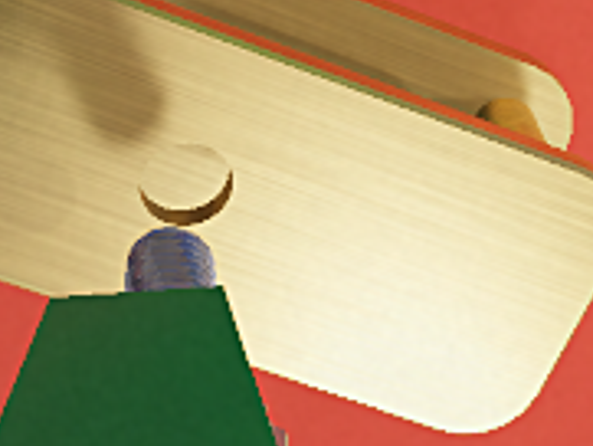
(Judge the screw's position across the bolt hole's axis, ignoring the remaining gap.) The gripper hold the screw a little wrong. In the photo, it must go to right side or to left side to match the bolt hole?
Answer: Right side
